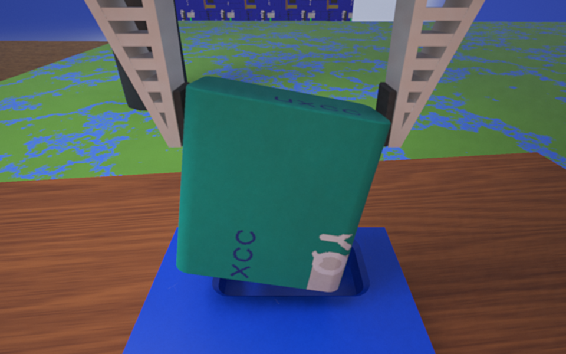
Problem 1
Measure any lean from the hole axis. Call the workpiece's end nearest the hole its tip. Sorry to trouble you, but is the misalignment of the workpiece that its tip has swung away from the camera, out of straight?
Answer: No
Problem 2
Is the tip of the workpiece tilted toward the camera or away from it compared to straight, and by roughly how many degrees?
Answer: Toward the camera, 8.4°
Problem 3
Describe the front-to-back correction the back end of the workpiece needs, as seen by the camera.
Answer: Leaning toward the camera
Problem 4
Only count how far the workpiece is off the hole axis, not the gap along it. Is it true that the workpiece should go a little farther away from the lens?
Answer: Yes
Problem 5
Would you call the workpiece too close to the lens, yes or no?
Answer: Yes
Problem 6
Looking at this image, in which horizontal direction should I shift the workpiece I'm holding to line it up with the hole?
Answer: To the right.
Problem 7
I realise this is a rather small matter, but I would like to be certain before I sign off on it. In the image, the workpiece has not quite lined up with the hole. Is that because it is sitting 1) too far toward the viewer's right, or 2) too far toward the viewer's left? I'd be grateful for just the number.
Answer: 2
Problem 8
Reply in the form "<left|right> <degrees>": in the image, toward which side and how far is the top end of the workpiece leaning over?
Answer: right 10.6
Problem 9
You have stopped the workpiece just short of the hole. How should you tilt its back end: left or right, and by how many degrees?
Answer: Left, 10.6°
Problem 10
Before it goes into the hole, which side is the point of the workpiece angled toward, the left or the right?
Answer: It's angled toward the left.
